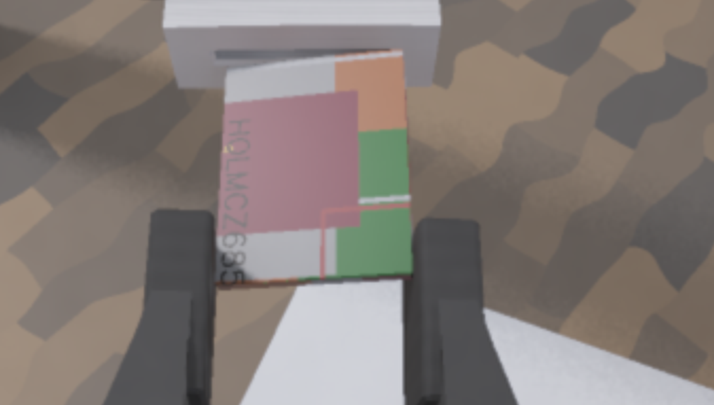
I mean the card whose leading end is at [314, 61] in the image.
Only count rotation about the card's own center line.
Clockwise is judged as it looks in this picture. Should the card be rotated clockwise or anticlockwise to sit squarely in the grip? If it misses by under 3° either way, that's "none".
Clockwise
